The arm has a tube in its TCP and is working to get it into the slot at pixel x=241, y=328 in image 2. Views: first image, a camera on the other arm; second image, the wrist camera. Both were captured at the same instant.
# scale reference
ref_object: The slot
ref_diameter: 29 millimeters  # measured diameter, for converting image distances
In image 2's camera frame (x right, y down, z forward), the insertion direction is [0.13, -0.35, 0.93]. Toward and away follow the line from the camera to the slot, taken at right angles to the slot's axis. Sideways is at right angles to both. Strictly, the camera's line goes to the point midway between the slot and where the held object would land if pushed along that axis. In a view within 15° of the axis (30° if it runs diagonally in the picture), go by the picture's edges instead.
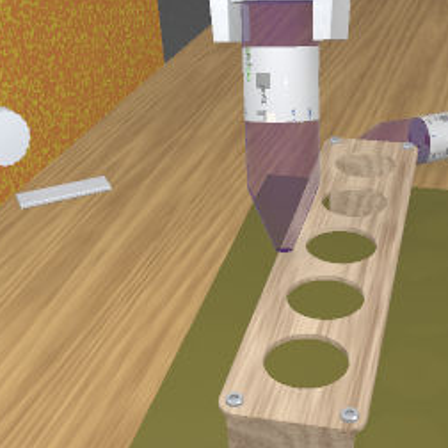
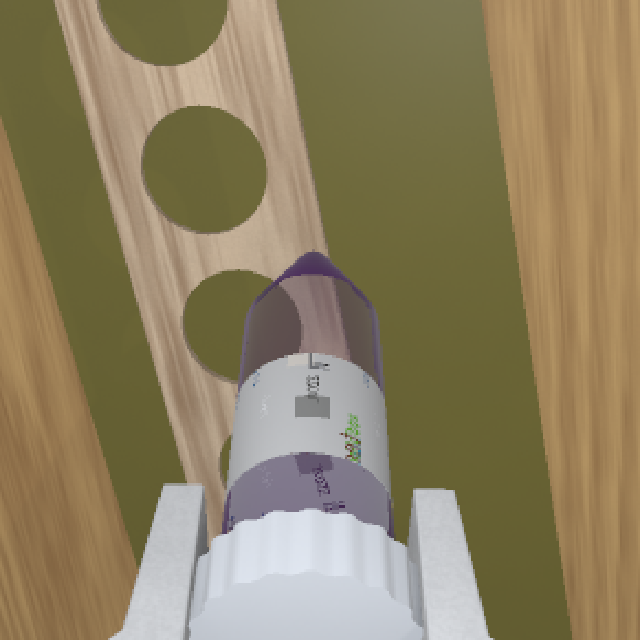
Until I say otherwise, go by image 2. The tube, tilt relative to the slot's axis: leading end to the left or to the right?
Left
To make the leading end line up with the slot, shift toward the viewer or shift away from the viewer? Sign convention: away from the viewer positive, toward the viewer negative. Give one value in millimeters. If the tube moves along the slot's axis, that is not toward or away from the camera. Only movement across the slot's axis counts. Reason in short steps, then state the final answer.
Image 2: leading end at [313, 264], slot at [241, 328]
Image 1: leading end at [284, 250], slot at [341, 244]
Let g be the gap along the axis, d the offset away from image 2's camera, and s the offset to the right in image 2
s ≈ 7.3 mm
In image 2 it looks -20.7 mm out along the axis: 0.41 g + 0.91 d - 0.03 s = -20.7
In image 1 it looks -2.8 mm out along the axis: 0.86 g + 0.35 d + 0.38 s = -2.8
Solving: g = 3.3 mm, d = -24.0 mm
Answer: 24.0
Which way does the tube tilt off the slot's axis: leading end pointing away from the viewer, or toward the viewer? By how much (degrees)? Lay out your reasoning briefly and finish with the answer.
Leading end at [313, 264]
50 mm back along its center line: [310, 413]
If it were straight, that would be at [273, 346]
The difference has a component of 46.6 px away from the viewer
At about 5.03 px/mm, that's 46.6 / 5.03 = 9.3 mm
Its rear end leans asin(9.3 / 50) = 11° that way, so its leading end points toward the viewer
Answer: 11° toward
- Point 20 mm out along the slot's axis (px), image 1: [342, 200]
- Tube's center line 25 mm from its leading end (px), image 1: [283, 186]
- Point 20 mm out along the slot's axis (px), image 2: [222, 361]
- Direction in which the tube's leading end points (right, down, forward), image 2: [0.00, -0.60, 0.80]
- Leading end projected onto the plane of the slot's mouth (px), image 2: [315, 259]
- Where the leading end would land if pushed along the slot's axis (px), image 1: [284, 256]
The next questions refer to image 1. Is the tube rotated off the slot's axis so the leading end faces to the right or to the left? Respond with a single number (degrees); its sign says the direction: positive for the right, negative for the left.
1
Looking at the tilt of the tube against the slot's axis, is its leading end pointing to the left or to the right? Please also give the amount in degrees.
1° right
